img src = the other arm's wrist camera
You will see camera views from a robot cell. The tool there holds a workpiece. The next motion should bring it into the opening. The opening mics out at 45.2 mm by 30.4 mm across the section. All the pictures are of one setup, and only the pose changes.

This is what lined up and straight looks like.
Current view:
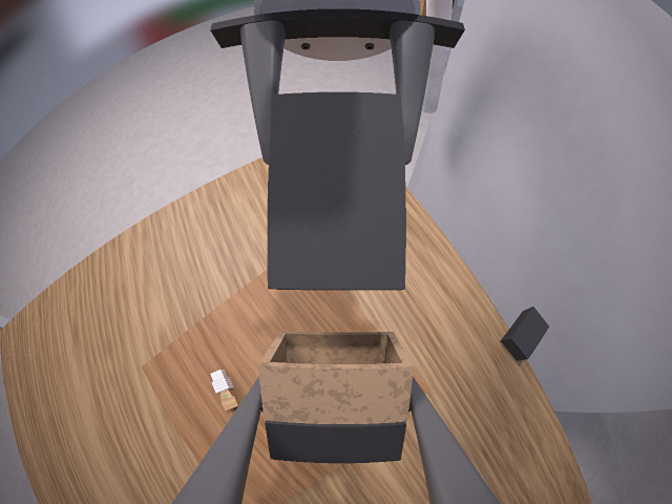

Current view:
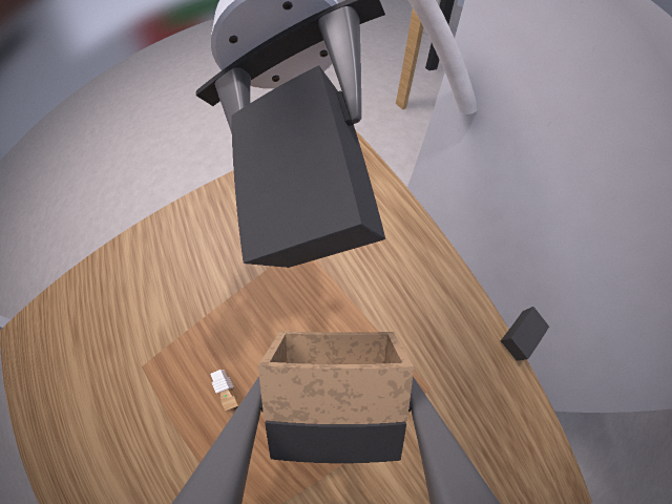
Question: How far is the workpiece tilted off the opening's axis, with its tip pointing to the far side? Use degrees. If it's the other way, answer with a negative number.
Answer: -14
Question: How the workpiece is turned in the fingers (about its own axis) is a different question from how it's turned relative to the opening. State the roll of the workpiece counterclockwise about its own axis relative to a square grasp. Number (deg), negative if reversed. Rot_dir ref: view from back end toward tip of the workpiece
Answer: 0
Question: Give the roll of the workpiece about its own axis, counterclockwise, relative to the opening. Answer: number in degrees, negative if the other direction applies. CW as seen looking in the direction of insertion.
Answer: -22
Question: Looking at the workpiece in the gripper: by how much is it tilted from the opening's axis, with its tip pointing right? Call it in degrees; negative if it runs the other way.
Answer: 12
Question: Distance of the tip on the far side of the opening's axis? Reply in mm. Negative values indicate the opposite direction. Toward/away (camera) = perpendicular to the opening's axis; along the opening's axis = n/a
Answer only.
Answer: -2.5
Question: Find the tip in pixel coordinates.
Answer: [317, 251]
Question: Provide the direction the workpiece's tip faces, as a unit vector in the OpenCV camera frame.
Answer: [0.21, 0.96, -0.19]

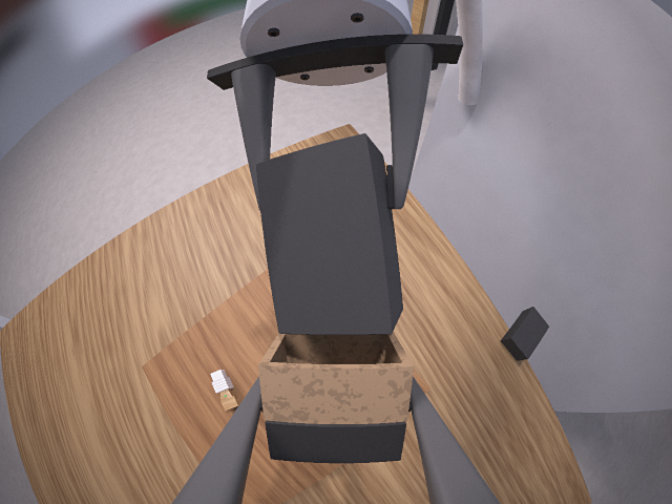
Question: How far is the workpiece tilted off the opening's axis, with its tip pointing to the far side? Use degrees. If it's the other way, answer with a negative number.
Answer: 0
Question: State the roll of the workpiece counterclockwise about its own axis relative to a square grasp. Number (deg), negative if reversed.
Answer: -9
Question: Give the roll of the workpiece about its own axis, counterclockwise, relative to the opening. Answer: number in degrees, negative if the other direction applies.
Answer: -20
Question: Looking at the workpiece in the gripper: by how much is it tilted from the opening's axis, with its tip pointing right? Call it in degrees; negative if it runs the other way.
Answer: 8
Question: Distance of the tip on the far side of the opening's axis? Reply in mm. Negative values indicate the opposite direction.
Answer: 7.1
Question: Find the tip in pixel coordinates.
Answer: [344, 322]
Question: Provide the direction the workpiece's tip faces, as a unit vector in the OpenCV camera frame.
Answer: [0.13, 0.99, 0.04]

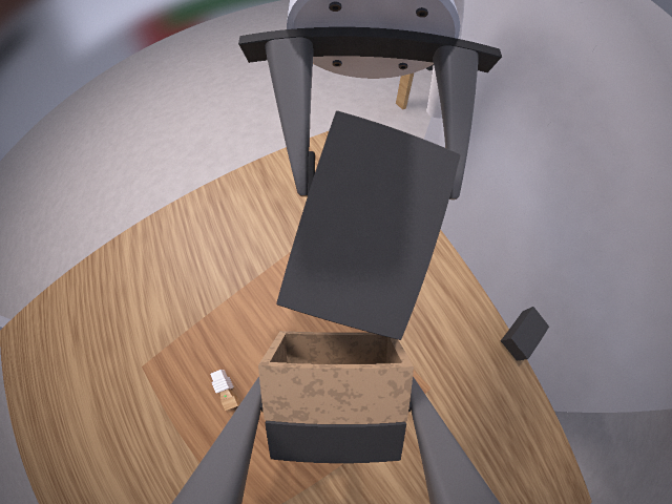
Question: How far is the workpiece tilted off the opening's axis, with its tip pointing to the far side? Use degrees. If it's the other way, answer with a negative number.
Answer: 3
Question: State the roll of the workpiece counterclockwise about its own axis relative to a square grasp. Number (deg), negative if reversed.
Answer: 1
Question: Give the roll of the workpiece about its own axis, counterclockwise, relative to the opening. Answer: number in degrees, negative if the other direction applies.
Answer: 1
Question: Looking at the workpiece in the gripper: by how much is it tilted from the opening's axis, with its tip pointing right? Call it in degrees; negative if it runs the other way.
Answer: -17
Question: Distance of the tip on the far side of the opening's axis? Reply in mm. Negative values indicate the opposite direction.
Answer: 2.3
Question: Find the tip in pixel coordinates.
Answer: [339, 310]
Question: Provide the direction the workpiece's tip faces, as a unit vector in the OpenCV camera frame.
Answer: [-0.30, 0.95, 0.10]

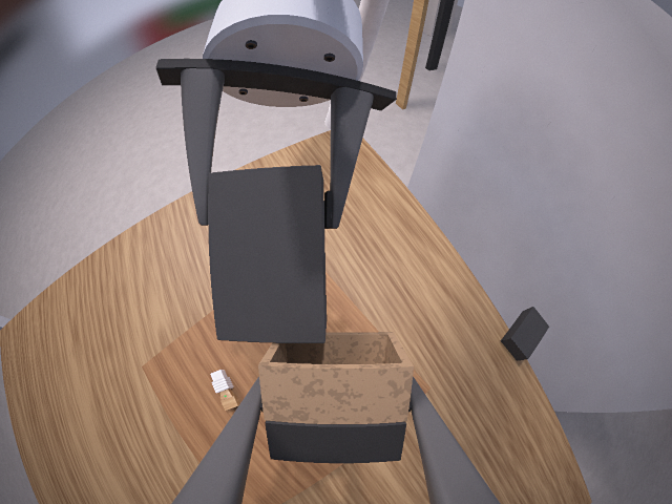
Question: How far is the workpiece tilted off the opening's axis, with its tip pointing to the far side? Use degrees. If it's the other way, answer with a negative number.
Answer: 1
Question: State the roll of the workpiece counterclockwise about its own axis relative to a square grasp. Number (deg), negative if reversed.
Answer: -21
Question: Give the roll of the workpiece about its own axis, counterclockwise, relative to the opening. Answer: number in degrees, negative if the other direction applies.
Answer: 1
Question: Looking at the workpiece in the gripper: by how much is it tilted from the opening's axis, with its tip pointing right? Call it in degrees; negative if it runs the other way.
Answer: 1
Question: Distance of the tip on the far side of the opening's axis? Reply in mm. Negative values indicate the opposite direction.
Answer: 17.2
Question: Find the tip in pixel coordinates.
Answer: [276, 330]
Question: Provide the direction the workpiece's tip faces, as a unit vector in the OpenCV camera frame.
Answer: [0.02, 1.00, 0.07]

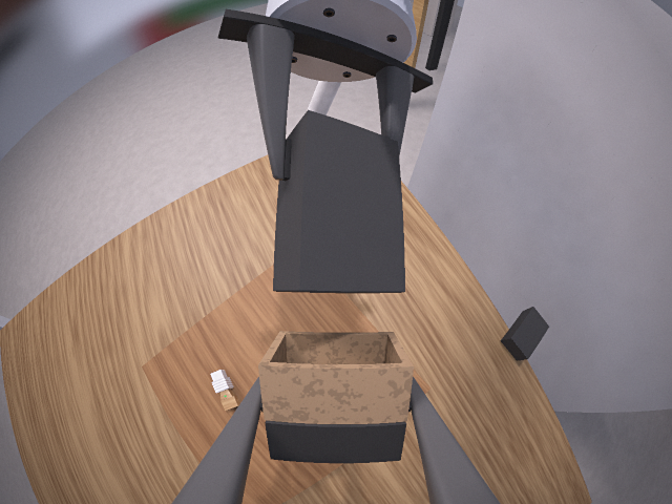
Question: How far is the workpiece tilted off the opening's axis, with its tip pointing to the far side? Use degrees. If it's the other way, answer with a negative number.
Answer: -12
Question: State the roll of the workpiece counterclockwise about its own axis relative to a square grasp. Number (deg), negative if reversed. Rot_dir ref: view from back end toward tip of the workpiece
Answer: 1
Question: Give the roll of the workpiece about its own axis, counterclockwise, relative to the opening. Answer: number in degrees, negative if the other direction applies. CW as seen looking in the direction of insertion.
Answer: 30
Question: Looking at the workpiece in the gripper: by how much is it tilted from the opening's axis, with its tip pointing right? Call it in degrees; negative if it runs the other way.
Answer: 0
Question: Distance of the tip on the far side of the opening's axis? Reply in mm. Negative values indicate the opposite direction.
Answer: 6.2
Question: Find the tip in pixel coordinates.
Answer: [338, 292]
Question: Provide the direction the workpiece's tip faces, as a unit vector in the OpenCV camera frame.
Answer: [-0.01, 0.99, -0.16]

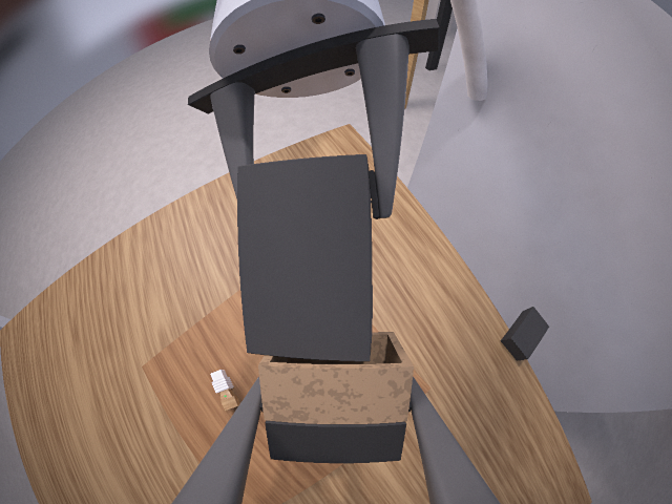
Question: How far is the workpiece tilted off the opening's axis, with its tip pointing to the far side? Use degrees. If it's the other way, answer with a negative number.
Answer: 1
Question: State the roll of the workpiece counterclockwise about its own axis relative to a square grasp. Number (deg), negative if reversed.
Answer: 9
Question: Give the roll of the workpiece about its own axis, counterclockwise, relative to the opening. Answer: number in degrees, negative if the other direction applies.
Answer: -8
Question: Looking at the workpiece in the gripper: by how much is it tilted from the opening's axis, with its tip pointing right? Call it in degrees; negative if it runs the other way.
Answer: 2
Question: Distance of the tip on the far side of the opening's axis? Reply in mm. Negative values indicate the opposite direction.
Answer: 2.0
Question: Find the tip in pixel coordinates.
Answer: [314, 343]
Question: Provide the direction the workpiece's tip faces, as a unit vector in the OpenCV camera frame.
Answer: [0.02, 1.00, 0.06]

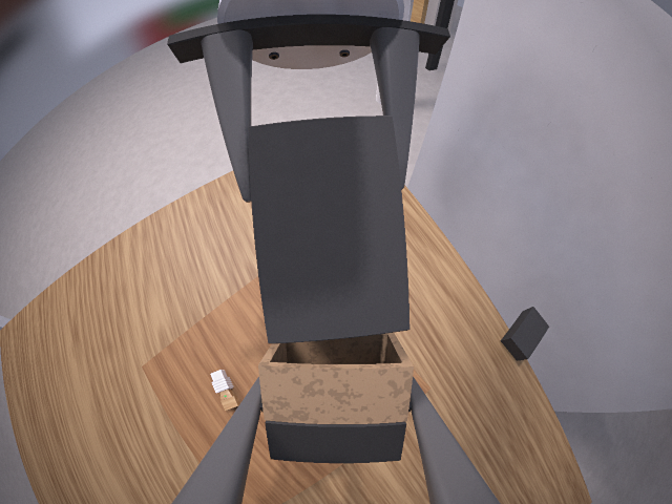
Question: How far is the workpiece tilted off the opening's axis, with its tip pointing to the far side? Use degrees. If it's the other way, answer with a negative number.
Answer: 2
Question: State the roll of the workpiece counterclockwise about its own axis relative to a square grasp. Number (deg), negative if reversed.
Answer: -5
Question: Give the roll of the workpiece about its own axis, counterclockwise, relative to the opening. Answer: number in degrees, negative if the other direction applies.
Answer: 3
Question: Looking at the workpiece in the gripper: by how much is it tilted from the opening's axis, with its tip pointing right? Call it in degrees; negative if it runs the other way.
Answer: 5
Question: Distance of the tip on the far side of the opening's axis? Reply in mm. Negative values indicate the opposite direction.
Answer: -6.1
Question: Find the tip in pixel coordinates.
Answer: [337, 323]
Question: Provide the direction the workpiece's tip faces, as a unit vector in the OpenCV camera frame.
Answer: [0.09, 0.99, 0.08]
